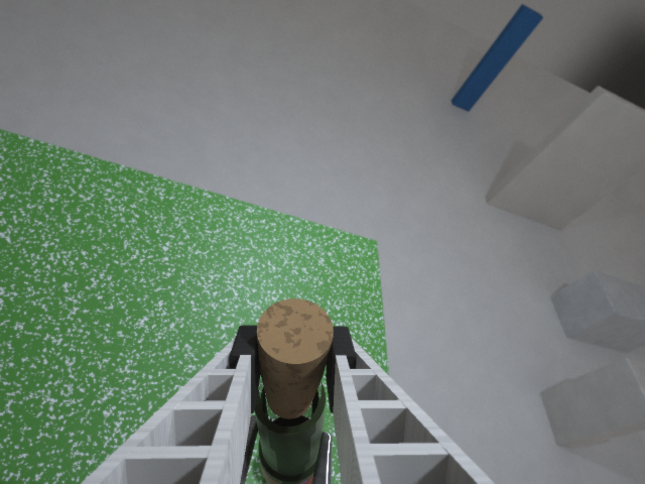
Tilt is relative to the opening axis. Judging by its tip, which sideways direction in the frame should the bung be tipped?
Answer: Right
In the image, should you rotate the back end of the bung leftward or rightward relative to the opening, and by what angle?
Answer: Leftward, 3°
